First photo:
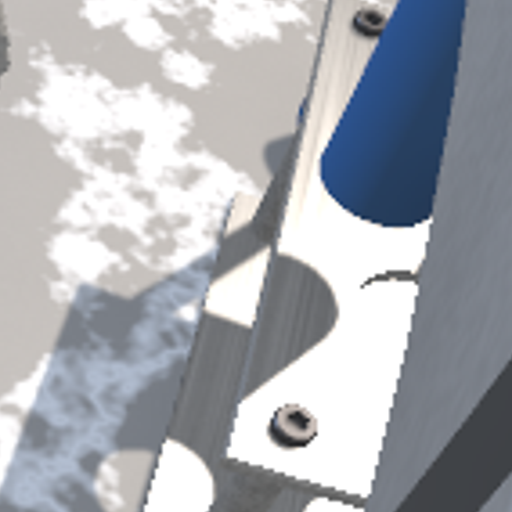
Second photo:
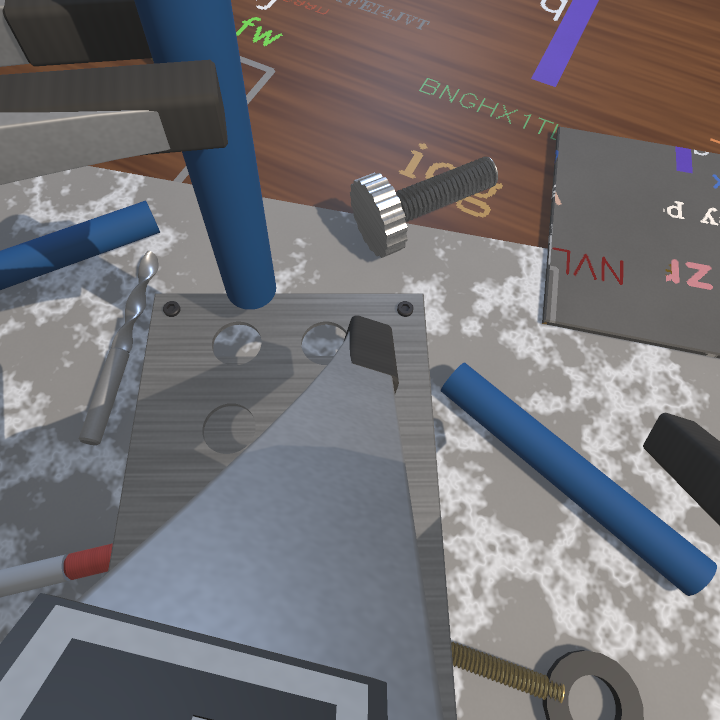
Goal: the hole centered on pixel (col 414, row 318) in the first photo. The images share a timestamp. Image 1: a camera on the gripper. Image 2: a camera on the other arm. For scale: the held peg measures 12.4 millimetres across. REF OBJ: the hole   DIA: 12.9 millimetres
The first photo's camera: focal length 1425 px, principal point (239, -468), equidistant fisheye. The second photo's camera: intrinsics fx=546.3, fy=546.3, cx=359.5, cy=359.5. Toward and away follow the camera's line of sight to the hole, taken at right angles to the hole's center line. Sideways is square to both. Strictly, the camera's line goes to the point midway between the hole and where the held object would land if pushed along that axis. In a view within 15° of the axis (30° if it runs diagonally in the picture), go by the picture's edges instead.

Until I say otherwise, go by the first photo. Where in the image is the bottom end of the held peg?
(379, 181)
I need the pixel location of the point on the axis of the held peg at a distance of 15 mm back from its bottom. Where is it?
(438, 71)
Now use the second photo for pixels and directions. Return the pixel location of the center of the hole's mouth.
(236, 343)
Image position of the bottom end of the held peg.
(251, 288)
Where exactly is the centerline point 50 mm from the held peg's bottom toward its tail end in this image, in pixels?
(212, 123)
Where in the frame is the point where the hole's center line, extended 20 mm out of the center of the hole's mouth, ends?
(221, 303)
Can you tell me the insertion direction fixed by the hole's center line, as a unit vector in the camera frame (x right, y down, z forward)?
[-0.03, 0.43, 0.90]
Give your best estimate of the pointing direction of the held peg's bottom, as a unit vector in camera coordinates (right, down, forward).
[-0.05, 0.43, 0.90]
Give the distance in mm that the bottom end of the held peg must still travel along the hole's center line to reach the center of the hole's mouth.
12.1 mm
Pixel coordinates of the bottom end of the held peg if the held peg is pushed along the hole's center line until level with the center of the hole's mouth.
(258, 312)
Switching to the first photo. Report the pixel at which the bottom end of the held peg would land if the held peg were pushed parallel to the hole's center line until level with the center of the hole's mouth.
(335, 257)
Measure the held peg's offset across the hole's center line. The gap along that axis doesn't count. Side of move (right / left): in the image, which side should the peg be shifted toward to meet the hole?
Right
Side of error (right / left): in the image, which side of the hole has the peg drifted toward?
Left
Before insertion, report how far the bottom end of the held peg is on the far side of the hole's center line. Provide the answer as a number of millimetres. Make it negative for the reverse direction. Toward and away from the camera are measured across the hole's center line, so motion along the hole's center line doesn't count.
2.2
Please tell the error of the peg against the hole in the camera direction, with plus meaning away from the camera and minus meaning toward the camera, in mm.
+2.2 mm
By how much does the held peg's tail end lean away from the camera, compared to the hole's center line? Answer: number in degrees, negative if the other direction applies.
1
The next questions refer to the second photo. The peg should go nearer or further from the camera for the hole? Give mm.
Nearer, 6.9 mm.
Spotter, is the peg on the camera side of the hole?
No
